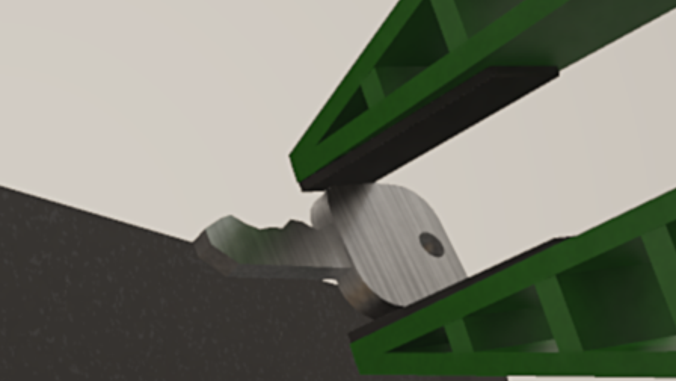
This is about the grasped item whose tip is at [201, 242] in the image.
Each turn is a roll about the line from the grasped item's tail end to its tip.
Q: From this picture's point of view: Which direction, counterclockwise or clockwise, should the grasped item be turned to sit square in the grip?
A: Clockwise
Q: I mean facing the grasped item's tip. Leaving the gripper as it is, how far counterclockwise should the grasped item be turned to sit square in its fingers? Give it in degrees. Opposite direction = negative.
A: -13
